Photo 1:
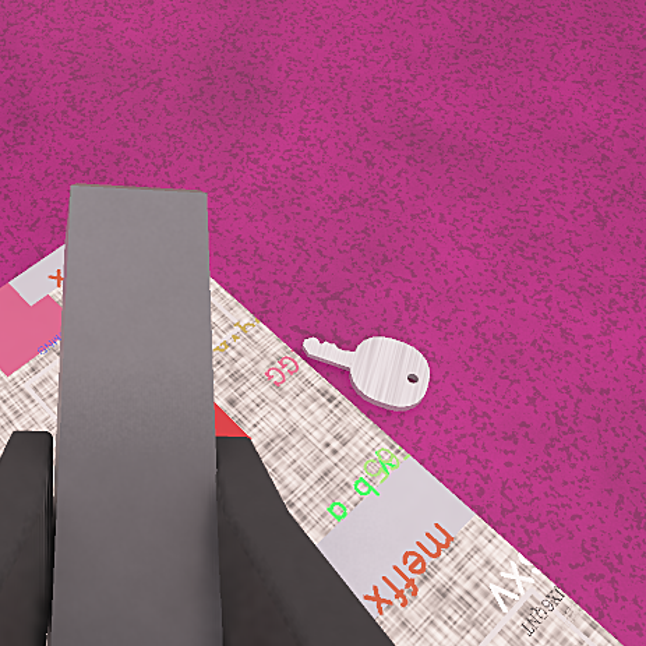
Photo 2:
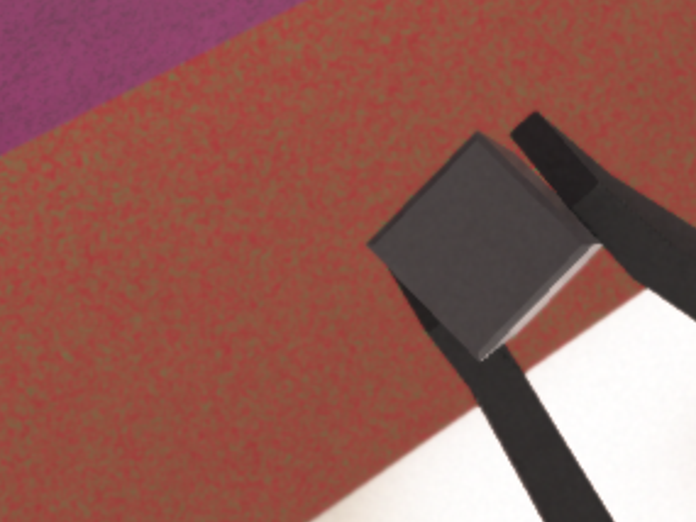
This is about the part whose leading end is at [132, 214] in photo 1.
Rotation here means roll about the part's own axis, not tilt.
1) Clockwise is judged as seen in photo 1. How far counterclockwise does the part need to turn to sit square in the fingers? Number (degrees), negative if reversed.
4
